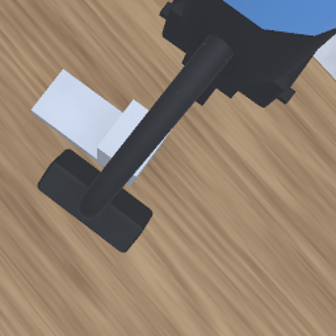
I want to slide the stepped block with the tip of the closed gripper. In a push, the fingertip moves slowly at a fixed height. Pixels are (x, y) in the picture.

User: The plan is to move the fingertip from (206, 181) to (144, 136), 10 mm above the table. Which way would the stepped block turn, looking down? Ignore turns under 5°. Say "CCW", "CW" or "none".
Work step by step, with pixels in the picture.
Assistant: In the picture, it goes mostly left.
The center of mass is at (115, 136). Projected to the push's height, it's at (114, 141).
The push's line passes above the center of mass.
Pushing left, above the center of mass, turns it counterclockwise.
Answer: CCW
